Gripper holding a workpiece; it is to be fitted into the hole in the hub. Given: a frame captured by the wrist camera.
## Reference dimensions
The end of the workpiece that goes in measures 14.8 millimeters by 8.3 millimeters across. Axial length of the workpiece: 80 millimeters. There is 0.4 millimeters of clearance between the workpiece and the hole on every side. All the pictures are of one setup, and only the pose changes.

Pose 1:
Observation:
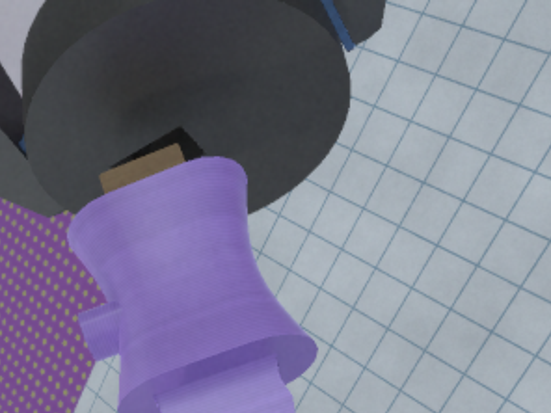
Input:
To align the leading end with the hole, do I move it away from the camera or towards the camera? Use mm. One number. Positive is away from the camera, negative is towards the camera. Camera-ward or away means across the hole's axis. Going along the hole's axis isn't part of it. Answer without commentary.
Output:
6

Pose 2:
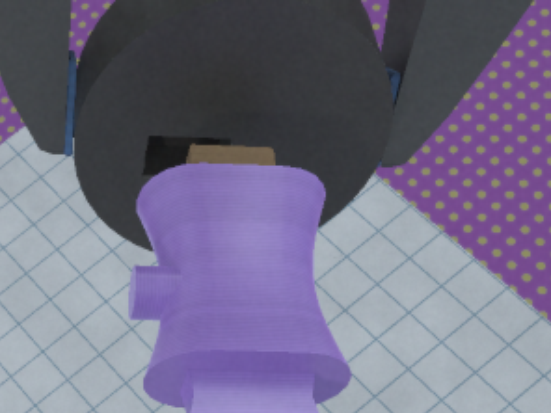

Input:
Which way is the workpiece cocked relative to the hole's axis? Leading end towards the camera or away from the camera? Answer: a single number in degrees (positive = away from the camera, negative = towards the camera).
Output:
-9

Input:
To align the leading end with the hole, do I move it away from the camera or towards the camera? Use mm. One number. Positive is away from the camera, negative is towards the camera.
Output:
4

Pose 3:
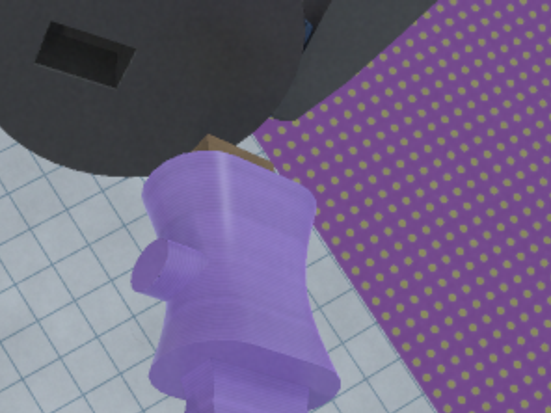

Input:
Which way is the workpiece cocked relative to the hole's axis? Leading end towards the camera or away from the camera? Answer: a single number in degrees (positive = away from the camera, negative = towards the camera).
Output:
-2

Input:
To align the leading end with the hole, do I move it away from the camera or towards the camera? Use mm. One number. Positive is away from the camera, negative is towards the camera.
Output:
-14

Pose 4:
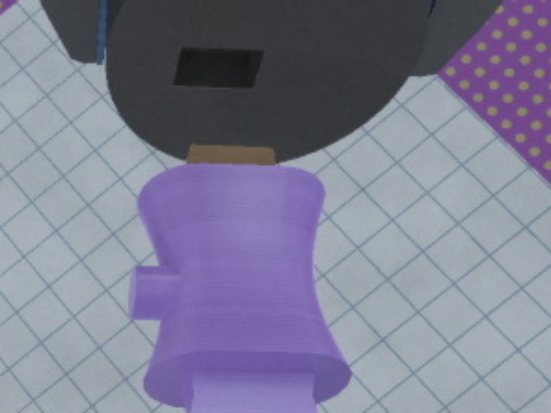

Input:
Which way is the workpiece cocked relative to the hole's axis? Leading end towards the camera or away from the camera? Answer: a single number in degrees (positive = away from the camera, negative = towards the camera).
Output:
0

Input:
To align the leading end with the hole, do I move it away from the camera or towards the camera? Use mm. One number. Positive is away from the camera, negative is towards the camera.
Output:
0
